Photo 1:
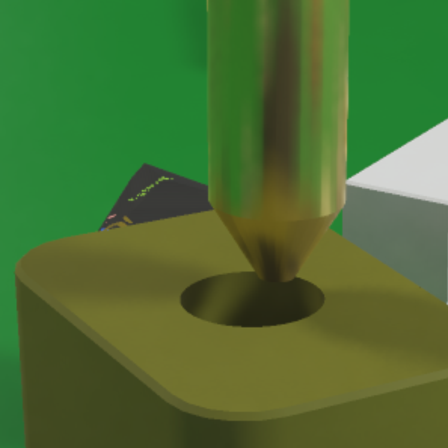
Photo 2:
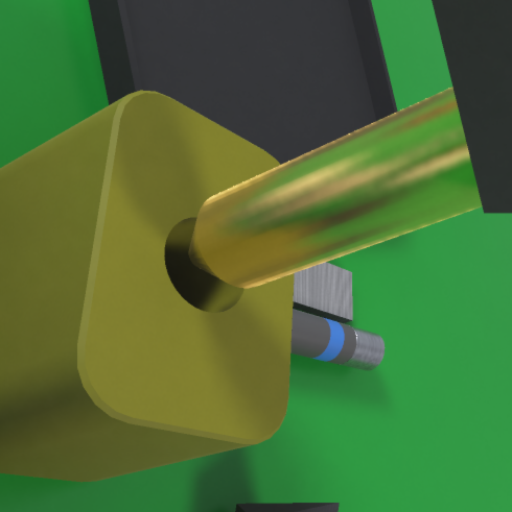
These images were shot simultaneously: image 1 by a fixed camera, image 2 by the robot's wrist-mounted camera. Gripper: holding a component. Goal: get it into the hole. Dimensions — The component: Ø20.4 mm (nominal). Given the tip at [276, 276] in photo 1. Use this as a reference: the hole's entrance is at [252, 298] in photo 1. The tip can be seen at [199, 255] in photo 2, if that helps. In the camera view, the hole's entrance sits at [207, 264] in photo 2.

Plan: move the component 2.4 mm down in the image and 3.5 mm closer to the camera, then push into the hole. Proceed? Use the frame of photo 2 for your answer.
No. That move goes the wrong way. Swing the component's tail end 2° farther from the camera, pivoting on its tip. Move the component 2.4 mm down in the image and 3.5 mm farther from the camera. Then slide it straight in.
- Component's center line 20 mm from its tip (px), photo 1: [277, 149]
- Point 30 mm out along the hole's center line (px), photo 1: [249, 108]
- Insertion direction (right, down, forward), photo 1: [-0.05, 0.90, 0.44]
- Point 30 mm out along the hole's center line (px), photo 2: [308, 224]
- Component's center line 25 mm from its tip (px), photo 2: [281, 222]
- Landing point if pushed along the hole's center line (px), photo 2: [191, 259]
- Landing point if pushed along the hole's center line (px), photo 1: [276, 292]
